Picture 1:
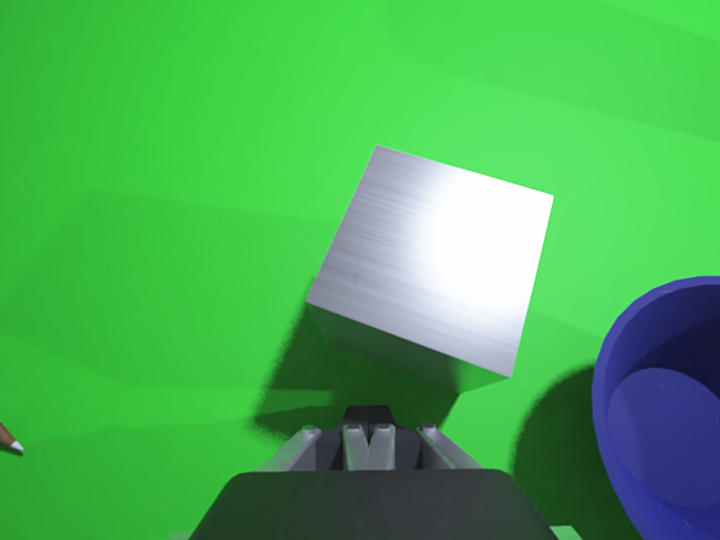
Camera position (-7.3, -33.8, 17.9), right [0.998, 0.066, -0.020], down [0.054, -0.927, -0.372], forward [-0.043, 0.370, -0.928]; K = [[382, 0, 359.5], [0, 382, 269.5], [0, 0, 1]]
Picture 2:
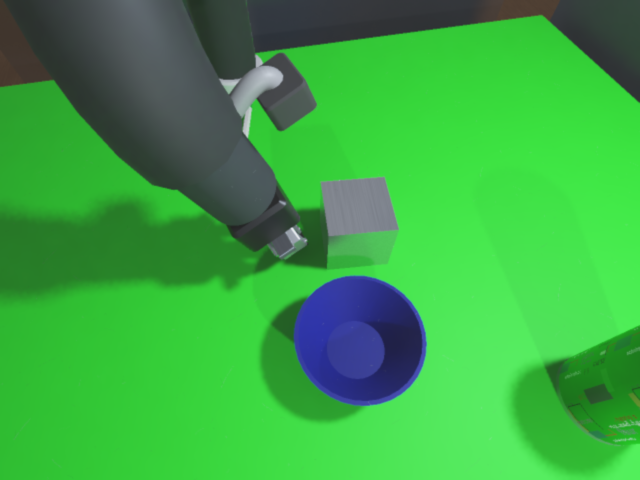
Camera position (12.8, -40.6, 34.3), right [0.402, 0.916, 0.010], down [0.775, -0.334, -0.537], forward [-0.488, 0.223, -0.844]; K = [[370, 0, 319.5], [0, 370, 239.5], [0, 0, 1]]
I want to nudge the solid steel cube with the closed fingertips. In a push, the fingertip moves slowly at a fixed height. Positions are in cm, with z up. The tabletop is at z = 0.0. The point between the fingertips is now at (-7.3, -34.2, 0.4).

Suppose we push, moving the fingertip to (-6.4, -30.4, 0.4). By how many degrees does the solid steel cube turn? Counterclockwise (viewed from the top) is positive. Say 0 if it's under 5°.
0

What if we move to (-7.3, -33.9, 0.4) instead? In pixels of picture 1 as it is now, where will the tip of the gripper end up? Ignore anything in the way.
(368, 426)

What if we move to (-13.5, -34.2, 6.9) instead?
(137, 422)

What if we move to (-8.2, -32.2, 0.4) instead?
(349, 383)

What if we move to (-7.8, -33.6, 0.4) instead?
(356, 417)
